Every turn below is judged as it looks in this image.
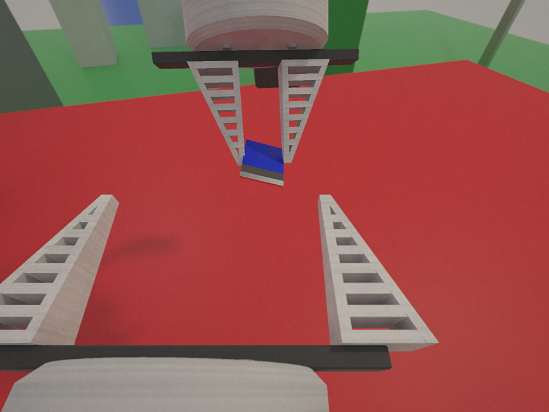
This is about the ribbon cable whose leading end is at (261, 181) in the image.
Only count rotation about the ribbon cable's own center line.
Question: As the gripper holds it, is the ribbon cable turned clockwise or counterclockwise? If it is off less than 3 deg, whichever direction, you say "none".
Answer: Clockwise
